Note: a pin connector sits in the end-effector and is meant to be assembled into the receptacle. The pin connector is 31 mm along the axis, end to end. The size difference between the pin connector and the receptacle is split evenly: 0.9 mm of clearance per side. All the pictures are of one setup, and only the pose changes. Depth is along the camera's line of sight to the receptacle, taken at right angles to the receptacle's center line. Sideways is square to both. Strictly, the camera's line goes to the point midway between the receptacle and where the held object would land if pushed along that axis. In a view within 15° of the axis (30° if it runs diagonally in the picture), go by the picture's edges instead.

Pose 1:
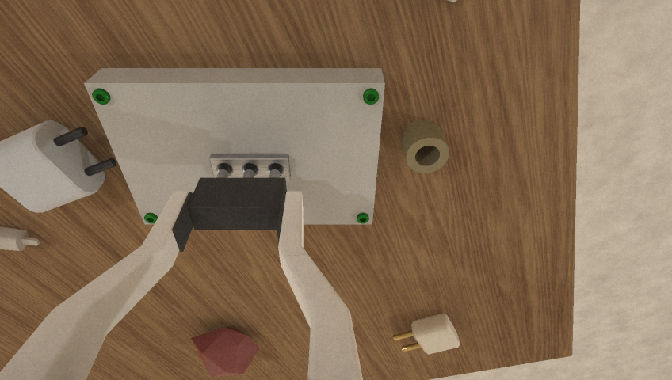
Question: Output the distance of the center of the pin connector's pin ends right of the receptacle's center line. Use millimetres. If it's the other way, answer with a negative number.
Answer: 0.0
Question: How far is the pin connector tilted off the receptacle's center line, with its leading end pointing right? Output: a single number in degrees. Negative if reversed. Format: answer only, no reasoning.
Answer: 0
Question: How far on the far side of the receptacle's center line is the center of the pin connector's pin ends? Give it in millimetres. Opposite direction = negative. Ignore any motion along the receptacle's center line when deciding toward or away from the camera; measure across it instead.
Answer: 0.0
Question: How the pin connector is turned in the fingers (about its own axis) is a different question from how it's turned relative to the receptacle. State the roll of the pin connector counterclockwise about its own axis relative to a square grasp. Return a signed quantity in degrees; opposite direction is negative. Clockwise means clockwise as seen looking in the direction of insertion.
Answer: 0
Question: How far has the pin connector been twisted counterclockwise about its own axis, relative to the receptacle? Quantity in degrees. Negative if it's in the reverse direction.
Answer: 0
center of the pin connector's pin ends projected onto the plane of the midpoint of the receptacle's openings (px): (250, 169)

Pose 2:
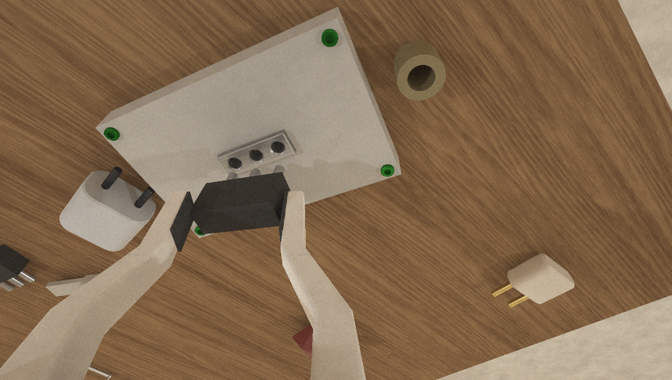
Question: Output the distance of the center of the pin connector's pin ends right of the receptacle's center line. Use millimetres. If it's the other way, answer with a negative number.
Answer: +2.5
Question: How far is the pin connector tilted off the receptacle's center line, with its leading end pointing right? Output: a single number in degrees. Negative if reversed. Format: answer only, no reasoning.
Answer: +5
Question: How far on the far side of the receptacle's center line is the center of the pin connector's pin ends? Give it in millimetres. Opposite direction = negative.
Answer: +1.9
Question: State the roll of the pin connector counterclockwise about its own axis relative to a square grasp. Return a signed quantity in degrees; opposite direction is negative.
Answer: +16
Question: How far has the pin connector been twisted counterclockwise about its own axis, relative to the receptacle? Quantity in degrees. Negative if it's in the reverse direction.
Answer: -8
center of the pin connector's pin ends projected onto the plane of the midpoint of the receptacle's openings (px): (259, 161)

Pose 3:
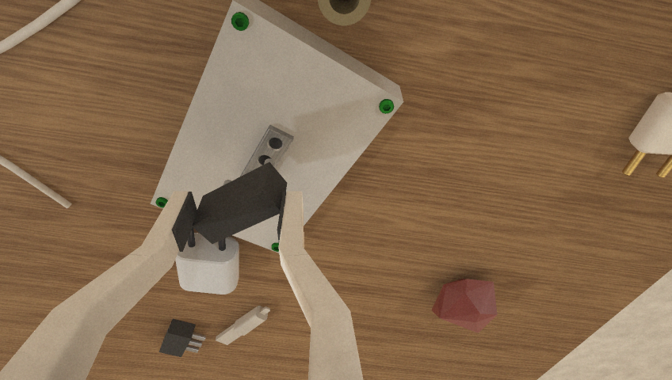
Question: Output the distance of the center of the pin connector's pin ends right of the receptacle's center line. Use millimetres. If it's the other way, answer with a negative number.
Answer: -5.8
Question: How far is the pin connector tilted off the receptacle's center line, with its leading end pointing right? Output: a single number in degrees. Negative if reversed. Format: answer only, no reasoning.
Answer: 0
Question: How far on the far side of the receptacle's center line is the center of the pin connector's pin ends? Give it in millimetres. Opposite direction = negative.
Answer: -0.3
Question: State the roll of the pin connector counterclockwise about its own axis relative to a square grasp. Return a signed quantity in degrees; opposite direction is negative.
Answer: +30
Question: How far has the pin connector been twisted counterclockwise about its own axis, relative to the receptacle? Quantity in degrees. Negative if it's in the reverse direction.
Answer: -28
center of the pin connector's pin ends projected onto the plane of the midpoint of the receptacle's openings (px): (253, 157)

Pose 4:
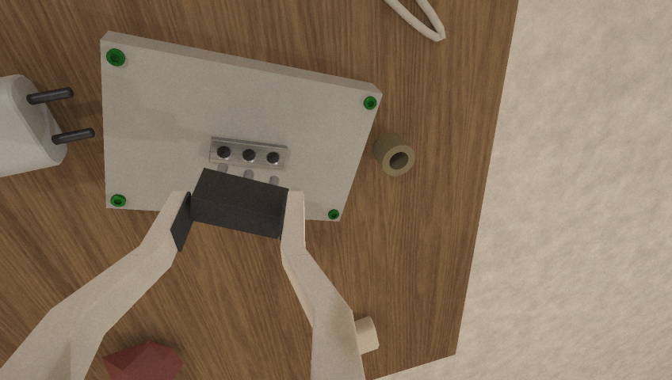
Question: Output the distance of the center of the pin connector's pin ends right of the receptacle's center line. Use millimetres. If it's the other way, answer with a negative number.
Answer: -1.3
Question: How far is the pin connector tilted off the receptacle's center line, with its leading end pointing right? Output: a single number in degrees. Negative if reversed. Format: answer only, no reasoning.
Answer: +15
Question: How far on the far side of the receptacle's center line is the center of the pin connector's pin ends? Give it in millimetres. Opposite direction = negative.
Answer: +1.8
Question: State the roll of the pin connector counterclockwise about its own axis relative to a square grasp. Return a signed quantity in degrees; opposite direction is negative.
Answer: -18
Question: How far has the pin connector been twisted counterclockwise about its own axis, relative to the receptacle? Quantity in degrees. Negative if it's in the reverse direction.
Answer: -2
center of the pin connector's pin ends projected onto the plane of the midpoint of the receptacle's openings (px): (247, 159)

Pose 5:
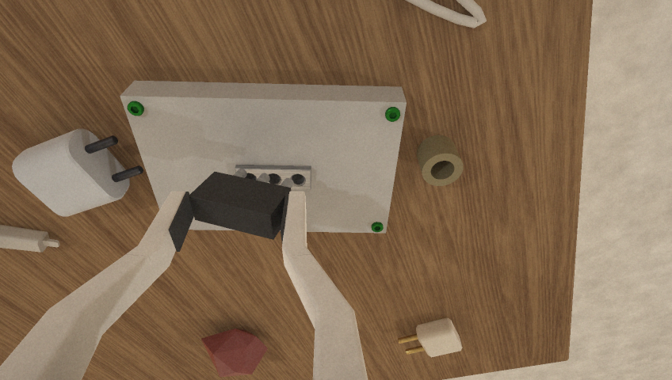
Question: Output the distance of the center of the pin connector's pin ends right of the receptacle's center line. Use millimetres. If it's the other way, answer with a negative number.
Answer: -4.0
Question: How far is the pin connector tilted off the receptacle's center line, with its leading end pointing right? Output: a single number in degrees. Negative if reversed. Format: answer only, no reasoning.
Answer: +19
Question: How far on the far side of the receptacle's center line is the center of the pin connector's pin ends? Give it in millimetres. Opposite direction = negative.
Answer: -6.9
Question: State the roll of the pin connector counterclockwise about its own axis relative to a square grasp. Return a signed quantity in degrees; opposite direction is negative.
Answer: -1
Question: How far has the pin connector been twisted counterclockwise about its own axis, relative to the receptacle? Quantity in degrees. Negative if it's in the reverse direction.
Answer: +1
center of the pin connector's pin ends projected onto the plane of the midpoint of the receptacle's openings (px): (267, 167)

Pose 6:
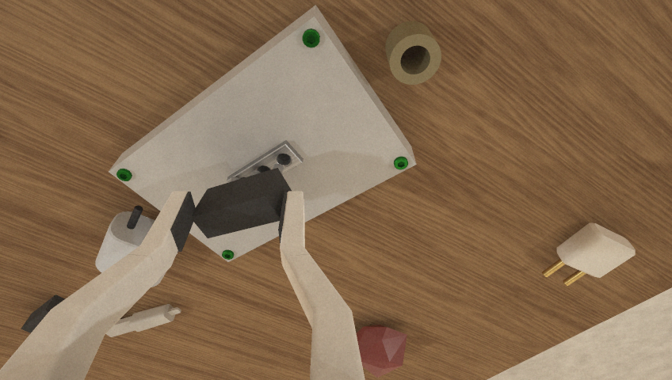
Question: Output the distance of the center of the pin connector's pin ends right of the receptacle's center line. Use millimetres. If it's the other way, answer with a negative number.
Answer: -3.0
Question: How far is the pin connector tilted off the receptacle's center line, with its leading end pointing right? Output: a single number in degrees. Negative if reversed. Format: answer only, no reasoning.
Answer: +8
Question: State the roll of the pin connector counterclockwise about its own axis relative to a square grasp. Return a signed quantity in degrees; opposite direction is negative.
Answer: +24
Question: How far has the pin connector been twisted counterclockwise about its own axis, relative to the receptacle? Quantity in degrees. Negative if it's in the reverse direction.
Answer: -11
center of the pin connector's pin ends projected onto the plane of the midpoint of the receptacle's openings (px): (257, 171)
